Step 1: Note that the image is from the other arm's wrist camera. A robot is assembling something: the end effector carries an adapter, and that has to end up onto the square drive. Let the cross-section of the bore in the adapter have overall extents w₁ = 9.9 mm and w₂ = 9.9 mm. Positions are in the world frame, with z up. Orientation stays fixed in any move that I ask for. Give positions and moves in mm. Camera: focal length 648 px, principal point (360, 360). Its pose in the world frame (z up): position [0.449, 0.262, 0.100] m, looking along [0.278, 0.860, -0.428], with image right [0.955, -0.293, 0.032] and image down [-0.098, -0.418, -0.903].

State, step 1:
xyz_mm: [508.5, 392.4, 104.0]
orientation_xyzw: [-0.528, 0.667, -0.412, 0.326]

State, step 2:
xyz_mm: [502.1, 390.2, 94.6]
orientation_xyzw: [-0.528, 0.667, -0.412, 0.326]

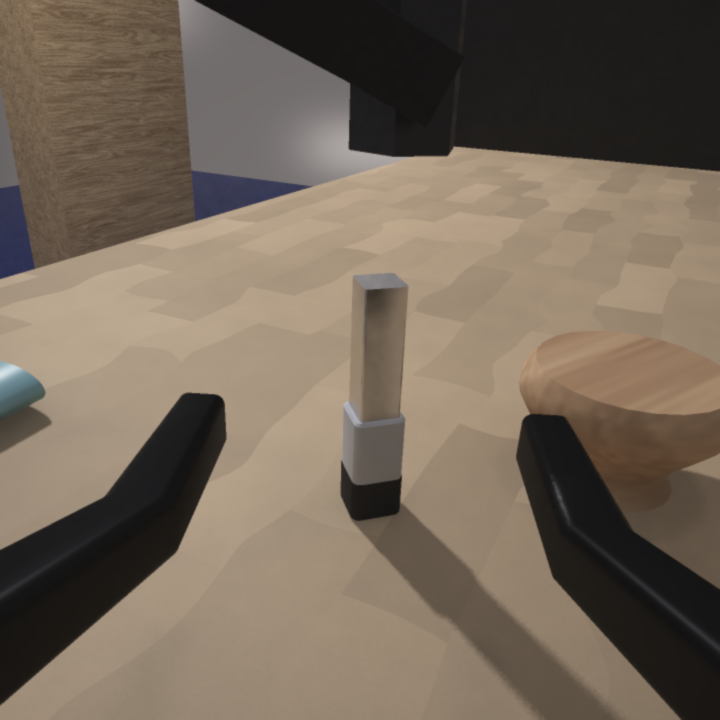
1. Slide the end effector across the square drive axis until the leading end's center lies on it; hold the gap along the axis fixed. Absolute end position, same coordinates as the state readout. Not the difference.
[496.1, 383.0, 94.6]
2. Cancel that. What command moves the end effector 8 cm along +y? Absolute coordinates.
[502.1, 470.2, 94.6]
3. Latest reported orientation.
[-0.528, 0.667, -0.412, 0.326]
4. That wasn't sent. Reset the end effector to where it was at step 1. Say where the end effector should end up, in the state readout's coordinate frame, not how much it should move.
[508.5, 392.4, 104.0]
